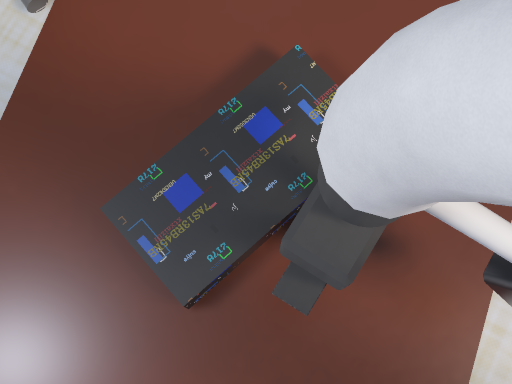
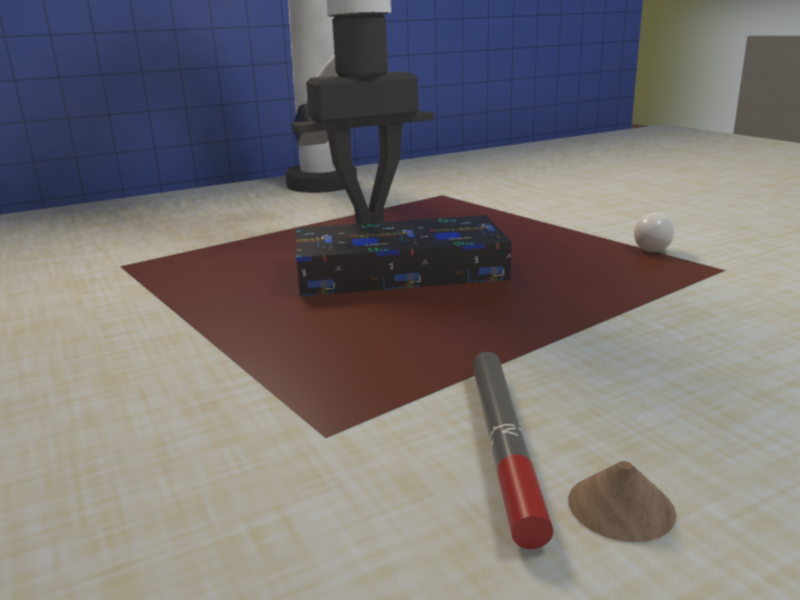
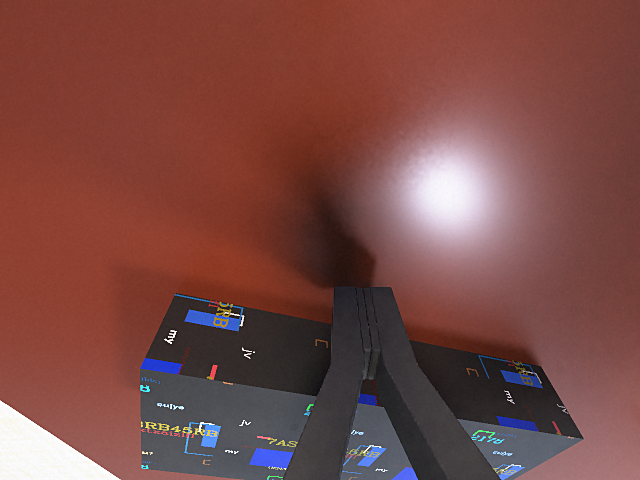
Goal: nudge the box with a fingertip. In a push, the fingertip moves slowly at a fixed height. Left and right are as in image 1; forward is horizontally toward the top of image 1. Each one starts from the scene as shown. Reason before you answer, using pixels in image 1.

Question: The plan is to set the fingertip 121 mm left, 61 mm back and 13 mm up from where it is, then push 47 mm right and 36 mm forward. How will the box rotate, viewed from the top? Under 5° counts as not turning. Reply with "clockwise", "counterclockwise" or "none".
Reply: Center of mass: [243, 175]
Path: [135, 329] to [214, 268]
Looking along the push, its line passes 37 mm right of the center of mass.
Pushing on the right turns it counterclockwise.
Answer: counterclockwise

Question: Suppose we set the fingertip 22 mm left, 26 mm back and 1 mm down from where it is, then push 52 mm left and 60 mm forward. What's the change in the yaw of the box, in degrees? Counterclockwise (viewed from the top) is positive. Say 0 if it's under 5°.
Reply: Center of mass: [243, 175]
Path: [297, 273] to [216, 182]
Looking along the push, its line passes 15 mm left of the center of mass.
Pushing on the left turns it clockwise.
Answer: -18

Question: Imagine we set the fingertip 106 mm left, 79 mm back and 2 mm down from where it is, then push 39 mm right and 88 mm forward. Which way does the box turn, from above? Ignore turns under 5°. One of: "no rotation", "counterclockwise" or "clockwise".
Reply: Center of mass: [243, 175]
Path: [161, 359] to [226, 218]
Looking along the push, its line passes 1 mm right of the center of mass.
That leaves almost no lever to turn it.
Answer: no rotation

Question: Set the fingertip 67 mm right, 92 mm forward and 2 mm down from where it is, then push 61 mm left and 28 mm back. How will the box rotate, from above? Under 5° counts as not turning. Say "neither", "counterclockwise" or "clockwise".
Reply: Center of mass: [243, 175]
Path: [426, 98] to [337, 137]
The line of the push goes through the center of mass.
That leaves almost no lever to turn it.
Answer: neither
